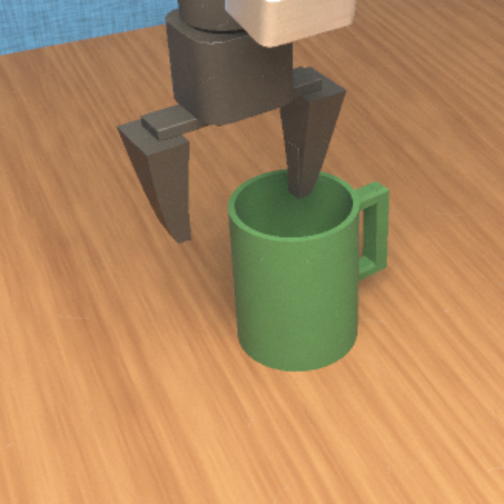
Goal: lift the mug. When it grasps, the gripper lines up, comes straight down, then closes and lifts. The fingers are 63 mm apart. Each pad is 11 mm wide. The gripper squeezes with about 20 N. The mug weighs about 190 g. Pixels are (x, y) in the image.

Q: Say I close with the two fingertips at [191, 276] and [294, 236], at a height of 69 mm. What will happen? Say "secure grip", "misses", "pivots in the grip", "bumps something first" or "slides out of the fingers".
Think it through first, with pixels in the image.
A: Way in: clear.
The fingers overlap it by 20 mm from their tips.
Width at the pads: 4 mm
Once gripped, the pads press on it about 5° from head-on.
Weight: about 190 g
Center of mass: [305, 273], 39 mm horizontally from the middle of where it's gripped
The pads can hold that.
Answer: secure grip
